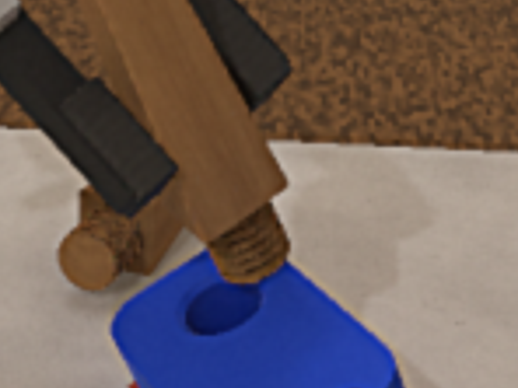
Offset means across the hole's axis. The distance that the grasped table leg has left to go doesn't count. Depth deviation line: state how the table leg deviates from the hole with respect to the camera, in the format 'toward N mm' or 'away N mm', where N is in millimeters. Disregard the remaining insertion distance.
away 6 mm
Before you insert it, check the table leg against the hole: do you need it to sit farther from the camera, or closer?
Closer
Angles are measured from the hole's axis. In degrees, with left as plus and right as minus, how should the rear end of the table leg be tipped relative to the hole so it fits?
-2°
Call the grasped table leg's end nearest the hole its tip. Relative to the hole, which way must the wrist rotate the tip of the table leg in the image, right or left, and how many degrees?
Left, 2 degrees
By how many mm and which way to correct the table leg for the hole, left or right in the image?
10 mm left
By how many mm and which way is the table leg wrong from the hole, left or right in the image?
10 mm right
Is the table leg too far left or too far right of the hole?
right
